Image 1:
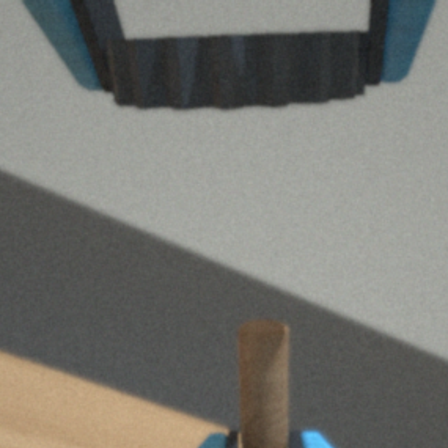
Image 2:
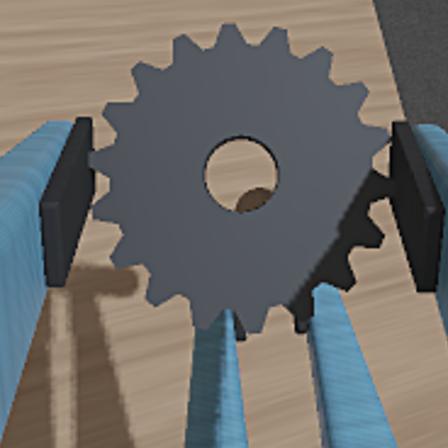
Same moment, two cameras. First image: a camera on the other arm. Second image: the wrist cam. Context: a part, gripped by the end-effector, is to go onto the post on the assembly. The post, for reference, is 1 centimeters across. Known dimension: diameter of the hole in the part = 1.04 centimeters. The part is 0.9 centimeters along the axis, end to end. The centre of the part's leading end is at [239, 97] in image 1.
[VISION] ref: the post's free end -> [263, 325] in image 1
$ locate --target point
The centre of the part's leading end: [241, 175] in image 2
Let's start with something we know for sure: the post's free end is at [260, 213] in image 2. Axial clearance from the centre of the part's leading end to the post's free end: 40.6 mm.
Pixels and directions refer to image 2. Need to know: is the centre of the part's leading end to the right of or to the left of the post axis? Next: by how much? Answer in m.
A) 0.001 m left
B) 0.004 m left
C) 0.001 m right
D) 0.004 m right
B
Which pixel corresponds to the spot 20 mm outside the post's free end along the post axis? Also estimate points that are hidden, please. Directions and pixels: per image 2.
[263, 196]
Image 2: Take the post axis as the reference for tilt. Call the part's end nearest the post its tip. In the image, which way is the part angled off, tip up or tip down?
Tip up
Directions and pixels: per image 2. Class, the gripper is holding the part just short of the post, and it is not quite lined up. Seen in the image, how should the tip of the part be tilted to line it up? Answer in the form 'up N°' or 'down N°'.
down 9°
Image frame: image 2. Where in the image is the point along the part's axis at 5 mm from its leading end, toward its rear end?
[241, 174]
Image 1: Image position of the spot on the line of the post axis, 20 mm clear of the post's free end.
[262, 221]
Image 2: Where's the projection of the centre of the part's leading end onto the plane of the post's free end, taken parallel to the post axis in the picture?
[241, 213]
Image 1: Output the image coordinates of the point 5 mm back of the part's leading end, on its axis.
[238, 63]
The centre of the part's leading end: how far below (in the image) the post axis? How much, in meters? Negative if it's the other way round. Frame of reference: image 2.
0.000
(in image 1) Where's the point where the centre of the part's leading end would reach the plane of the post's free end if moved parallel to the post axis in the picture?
[244, 325]
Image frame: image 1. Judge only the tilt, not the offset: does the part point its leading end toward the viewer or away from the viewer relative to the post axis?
away
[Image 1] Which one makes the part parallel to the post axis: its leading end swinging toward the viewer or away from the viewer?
toward
